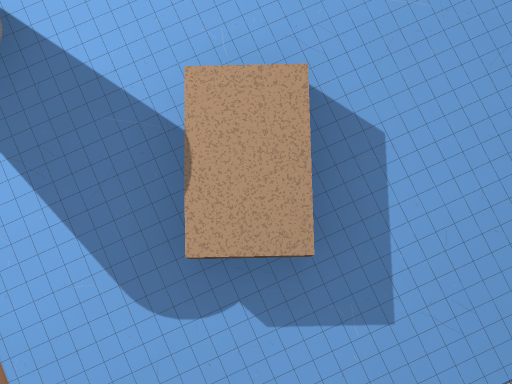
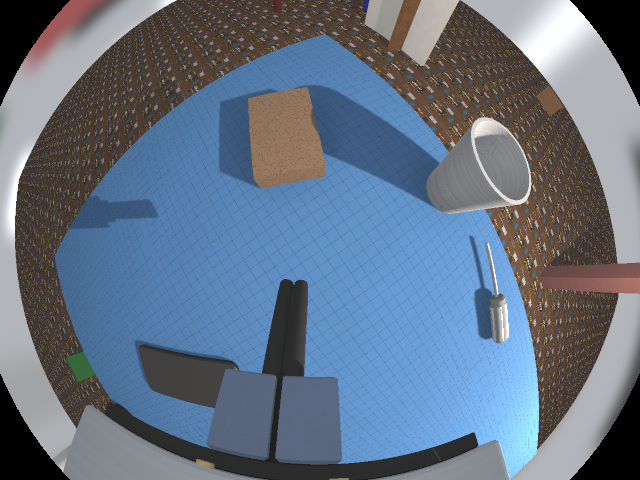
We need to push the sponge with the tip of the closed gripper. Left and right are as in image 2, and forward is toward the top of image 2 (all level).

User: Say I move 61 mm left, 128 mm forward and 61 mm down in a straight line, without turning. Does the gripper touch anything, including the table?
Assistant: No.
